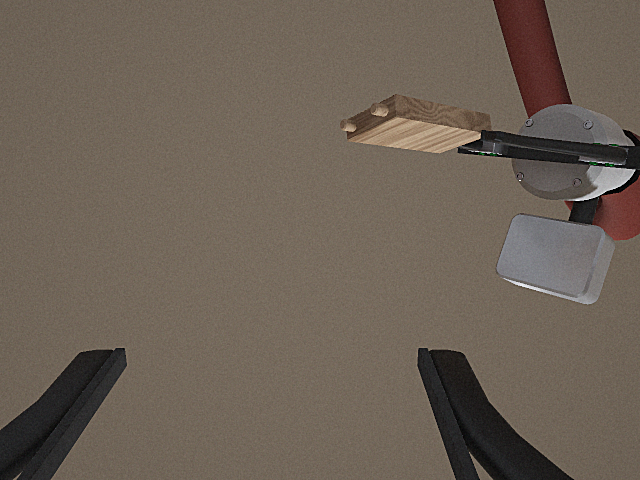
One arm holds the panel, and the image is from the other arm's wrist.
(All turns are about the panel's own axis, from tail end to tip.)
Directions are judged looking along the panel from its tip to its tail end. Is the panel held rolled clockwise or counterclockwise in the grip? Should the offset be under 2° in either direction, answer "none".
counterclockwise
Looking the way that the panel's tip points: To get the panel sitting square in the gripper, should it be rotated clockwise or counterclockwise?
counterclockwise
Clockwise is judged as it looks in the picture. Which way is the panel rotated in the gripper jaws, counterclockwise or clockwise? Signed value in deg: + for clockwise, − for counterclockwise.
-20
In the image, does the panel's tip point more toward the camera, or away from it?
toward
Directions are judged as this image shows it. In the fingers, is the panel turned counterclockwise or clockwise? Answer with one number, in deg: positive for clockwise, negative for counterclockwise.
-20
